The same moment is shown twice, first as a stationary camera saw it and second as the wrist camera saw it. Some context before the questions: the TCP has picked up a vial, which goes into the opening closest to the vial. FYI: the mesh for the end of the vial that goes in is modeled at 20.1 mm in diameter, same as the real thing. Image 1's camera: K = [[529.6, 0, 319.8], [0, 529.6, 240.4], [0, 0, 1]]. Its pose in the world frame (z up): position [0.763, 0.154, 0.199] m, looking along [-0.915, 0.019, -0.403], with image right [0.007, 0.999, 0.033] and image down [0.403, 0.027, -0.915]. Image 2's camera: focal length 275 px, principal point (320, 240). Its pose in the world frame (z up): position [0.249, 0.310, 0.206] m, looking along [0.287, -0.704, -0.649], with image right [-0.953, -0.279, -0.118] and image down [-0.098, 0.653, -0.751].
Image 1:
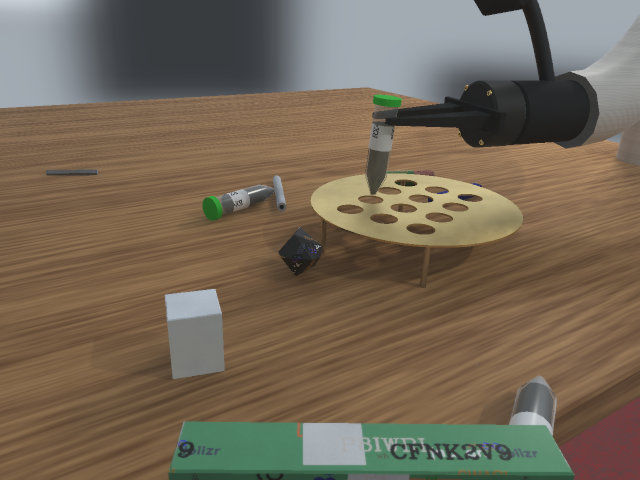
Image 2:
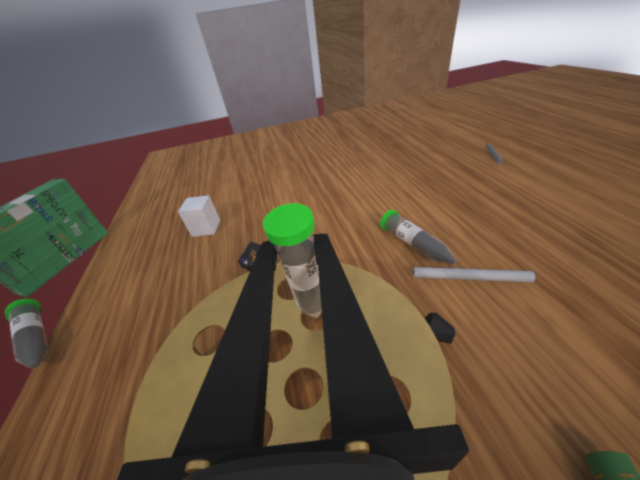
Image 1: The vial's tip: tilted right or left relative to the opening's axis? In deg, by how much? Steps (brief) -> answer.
Tip at (372, 194)
50 mm back along its center line: (381, 141)
If it were straight, that would be at (377, 140)
The difference has a component of 4.1 px right
At about 1.14 px/mm, that's 4.1 / 1.14 = 3.6 mm
Its upper end leans asin(3.6 / 50) = 4° that way, so its tip points left
So: 4 deg left

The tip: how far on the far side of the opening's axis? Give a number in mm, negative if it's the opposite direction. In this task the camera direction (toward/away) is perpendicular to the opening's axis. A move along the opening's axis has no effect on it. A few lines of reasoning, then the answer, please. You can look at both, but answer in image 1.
Image 1: tip at (372, 194), opening at (370, 199)
Image 2: tip at (316, 314), opening at (316, 315)
Let g be the gap along the axis, d the offset away from image 1's camera, and s the offset to the right in image 1
s ≈ 1.6 mm
In image 1 it looks 4.5 mm out along the axis: 0.95 g + 0.33 d = 4.5
In image 2 it looks -0.1 mm across the axis (right is positive): 0.82 d - 0.57 s = -0.1
Solving: g = 4.4 mm, d = 1.0 mm
So: 1.0
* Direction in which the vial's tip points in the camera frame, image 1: [-0.10, 0.91, 0.40]
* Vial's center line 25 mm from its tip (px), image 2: (309, 294)
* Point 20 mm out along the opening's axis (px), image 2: (312, 298)
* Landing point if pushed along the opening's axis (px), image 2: (316, 318)
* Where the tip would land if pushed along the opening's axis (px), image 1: (372, 199)
